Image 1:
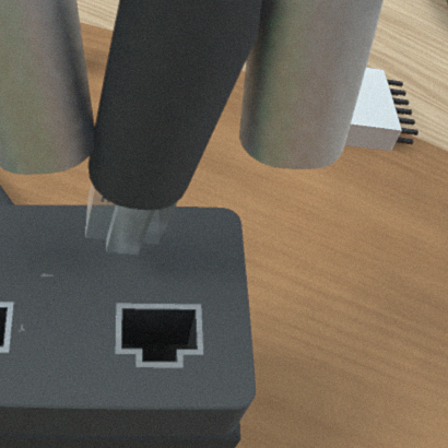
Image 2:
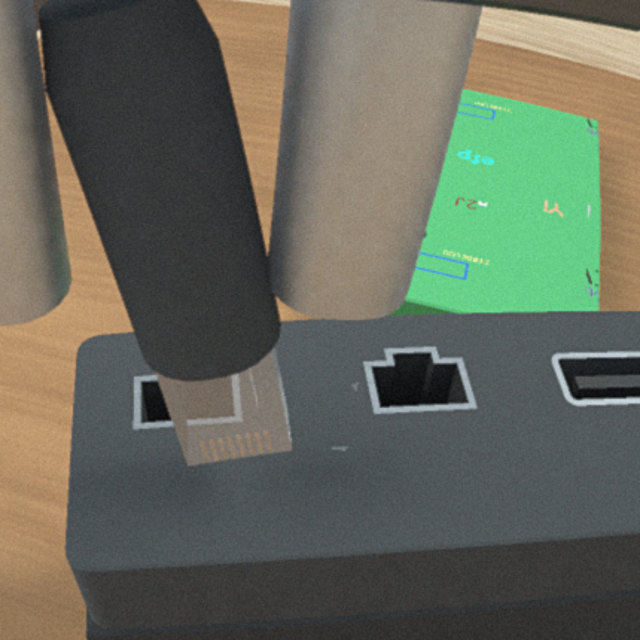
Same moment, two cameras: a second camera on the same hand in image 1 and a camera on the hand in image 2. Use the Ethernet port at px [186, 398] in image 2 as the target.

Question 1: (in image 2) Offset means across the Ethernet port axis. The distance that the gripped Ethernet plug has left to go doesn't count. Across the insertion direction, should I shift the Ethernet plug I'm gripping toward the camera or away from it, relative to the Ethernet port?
I should shift it away from the camera.
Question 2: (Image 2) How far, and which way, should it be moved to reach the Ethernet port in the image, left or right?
5.8 mm left
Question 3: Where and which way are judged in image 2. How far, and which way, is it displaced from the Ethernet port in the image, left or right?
5.8 mm right
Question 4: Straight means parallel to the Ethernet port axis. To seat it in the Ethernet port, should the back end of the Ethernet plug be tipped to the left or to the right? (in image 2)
right
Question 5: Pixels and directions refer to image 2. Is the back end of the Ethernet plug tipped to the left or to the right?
left
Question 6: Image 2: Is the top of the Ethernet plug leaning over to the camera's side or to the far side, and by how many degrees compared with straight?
To the far side, 5.7 degrees.
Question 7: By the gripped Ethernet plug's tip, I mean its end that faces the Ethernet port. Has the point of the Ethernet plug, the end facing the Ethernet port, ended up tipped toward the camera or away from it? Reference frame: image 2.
Toward the camera
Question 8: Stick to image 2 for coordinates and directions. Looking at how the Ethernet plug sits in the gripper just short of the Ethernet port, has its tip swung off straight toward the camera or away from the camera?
Its tip has swung 5.7° toward the camera.
